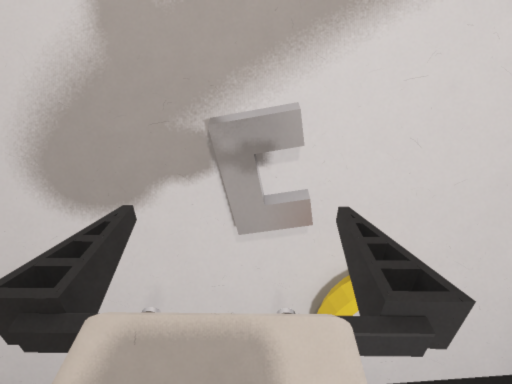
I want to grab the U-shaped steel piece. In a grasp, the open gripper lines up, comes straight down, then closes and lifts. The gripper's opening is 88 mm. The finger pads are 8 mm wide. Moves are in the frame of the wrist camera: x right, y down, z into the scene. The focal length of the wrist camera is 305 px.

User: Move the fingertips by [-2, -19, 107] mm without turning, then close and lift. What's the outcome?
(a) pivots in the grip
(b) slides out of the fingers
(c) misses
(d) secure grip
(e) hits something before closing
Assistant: d

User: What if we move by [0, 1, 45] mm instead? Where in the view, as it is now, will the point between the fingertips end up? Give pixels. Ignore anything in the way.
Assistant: [240, 210]

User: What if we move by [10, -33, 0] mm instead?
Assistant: [258, 138]
